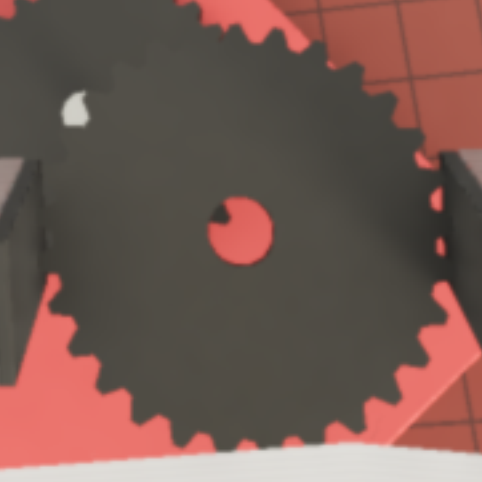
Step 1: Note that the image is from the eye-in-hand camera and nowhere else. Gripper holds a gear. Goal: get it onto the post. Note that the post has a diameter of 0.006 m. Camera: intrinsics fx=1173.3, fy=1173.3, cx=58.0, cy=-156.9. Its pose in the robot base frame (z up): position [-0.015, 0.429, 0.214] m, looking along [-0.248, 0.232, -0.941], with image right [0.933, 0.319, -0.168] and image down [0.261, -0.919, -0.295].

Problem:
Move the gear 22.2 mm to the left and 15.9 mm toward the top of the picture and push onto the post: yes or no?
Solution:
No. Swing the gear's back end 2° to the left, pivoting on its leading end. Then make that move, and guide it straight on.

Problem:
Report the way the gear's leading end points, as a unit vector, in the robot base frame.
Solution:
[-0.04, -0.01, -1.00]

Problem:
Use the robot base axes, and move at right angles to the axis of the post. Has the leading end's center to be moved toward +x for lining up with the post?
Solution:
no
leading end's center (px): (240, 230)
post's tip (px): (83, 113)
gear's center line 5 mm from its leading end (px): (240, 231)
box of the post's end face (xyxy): [63, 92, 103, 134]
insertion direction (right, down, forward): [0.17, 0.30, 0.94]
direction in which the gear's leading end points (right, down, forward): [0.13, 0.30, 0.95]
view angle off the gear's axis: 1°

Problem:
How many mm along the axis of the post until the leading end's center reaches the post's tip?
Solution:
Unclear from nearly end-on: roughly 5 to 24 mm. A look from the side would settle it.
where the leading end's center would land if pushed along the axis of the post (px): (242, 228)
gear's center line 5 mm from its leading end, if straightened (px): (239, 231)
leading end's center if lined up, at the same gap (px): (64, 103)
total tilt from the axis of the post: 2°
